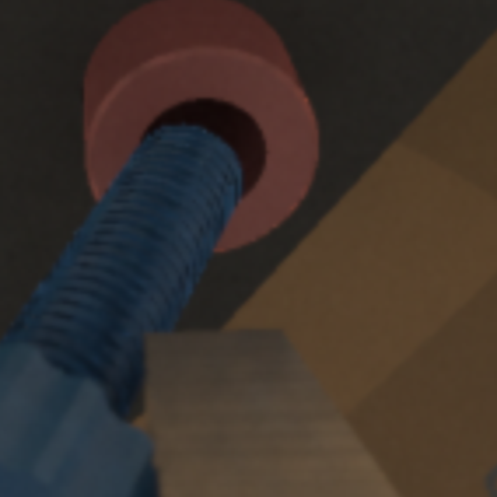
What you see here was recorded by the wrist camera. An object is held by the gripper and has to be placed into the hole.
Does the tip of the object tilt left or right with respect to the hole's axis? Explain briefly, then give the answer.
Tip at (188, 173)
30 mm back along its center line: (22, 444)
If it were straight, that would be at (242, 451)
The difference has a component of 216.2 px left
At about 20.37 px/mm, that's 216.2 / 20.37 = 10.6 mm
Its tail end leans asin(10.6 / 30) = 21° that way, so its tip points right
So: Right
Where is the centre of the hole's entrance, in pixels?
(201, 157)
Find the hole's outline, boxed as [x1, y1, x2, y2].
[136, 98, 266, 213]
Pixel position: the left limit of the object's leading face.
(136, 176)
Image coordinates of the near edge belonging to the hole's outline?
(189, 99)
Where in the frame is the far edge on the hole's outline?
(212, 212)
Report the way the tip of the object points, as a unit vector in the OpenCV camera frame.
[0.44, -0.48, 0.76]
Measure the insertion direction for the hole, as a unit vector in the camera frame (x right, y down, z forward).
[0.10, -0.47, 0.88]
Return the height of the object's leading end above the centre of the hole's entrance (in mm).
2.5
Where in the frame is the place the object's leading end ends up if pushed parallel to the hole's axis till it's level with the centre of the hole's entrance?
(185, 158)
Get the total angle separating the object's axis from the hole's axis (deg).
21
